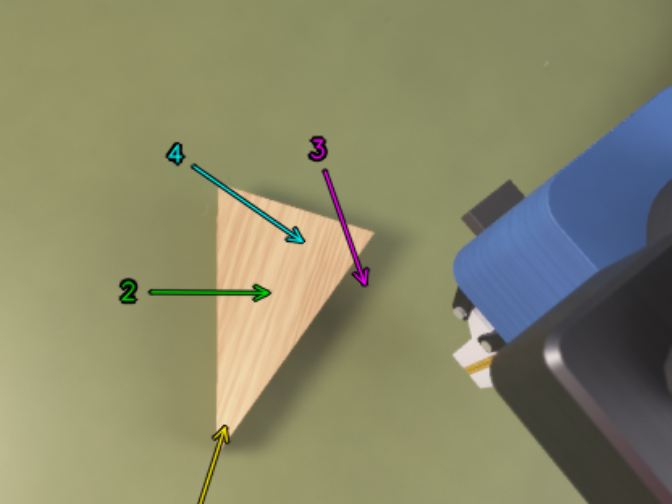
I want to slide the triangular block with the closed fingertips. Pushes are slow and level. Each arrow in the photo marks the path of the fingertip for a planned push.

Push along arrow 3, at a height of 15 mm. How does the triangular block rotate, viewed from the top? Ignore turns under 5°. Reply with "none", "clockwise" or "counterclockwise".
clockwise
